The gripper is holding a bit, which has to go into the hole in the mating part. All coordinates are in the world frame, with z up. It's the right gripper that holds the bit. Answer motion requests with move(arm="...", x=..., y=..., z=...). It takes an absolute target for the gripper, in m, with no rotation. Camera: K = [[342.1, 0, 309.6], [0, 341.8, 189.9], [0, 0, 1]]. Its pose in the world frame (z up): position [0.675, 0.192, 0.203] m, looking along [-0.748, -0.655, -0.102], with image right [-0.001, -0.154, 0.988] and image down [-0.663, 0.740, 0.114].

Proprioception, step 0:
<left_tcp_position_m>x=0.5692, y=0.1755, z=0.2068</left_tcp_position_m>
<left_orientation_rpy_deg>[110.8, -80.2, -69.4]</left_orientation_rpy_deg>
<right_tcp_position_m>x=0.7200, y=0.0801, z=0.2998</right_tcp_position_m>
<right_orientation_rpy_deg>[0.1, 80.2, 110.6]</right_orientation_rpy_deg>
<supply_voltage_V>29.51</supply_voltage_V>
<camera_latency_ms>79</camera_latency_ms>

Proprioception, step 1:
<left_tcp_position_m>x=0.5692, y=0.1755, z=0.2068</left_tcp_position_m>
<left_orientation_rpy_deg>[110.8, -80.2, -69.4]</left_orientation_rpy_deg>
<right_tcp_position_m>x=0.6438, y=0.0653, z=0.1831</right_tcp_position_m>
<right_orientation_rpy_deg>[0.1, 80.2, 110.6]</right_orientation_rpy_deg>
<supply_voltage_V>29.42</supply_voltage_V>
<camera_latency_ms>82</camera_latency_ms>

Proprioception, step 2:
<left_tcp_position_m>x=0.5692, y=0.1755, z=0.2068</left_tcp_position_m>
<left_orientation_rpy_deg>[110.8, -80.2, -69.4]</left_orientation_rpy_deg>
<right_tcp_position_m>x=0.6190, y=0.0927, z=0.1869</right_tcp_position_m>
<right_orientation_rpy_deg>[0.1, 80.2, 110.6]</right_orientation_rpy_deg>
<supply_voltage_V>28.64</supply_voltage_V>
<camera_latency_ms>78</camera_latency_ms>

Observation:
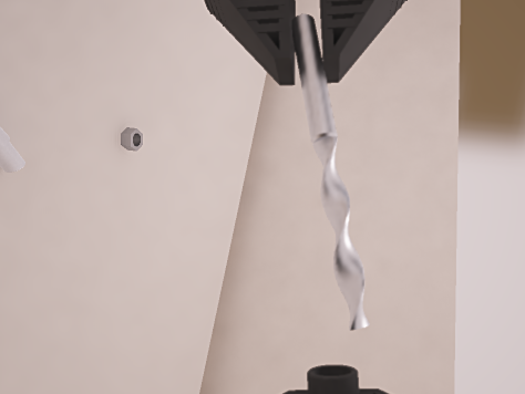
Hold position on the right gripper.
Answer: move(arm="right", x=0.6190, y=0.0927, z=0.1869)
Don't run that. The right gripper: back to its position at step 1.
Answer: move(arm="right", x=0.6438, y=0.0653, z=0.1831)
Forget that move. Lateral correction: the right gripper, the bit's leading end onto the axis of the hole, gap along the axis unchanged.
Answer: move(arm="right", x=0.6173, y=0.0932, z=0.1793)
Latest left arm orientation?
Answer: [110.8, -80.2, -69.4]
